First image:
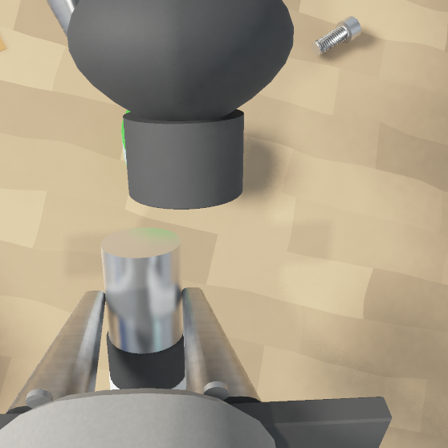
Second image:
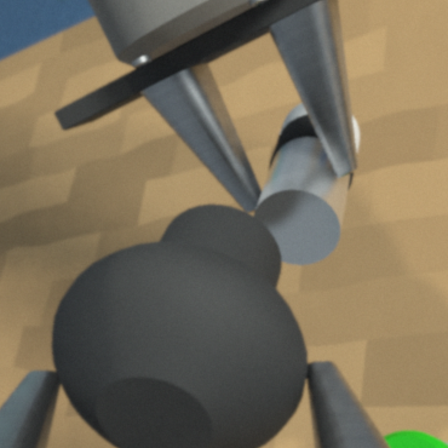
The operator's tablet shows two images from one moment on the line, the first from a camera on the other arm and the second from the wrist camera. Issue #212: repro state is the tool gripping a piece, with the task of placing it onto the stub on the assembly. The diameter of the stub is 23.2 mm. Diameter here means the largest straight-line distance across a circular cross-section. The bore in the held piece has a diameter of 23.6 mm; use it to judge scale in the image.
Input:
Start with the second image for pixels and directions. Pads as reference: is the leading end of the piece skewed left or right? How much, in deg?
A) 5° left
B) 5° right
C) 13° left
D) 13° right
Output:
D
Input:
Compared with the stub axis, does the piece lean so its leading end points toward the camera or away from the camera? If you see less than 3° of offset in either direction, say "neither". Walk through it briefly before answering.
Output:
Leading end at x=221, y=256
50 mm back along its center line: x=160, y=406
If it were straight, that would be at x=160, y=410
The difference has a component of 3.6 px toward the camera
At about 3.56 px/mm, that's 3.6 / 3.56 = 1.0 mm
Its tail end leans asin(1.0 / 50) = 1° that way, so its leading end points away from the camera
Final answer: neither
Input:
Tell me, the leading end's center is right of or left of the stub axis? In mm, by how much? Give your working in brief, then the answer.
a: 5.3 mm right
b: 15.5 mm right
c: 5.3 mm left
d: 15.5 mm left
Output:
Leading end at x=221, y=256, stub at x=296, y=228
Gap along the axis ≈ 17.5 mm
Pushed straight on, it lands at x=236, y=218
Its miss has a component of 59.4 px left
Scale that way ≈ 3.84 px/mm
Offset = 59.4 / 3.84 = 15.5 mm
Final answer: d
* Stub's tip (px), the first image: x=141, y=241
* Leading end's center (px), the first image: x=185, y=190
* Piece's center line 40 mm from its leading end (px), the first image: x=180, y=23
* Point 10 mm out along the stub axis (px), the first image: x=139, y=208
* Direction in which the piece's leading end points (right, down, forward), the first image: [0.02, 0.93, 0.38]
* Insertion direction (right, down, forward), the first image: [0.01, 0.93, 0.36]
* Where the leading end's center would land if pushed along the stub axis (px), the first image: x=187, y=252
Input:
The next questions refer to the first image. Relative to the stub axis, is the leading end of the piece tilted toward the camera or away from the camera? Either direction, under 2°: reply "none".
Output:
none
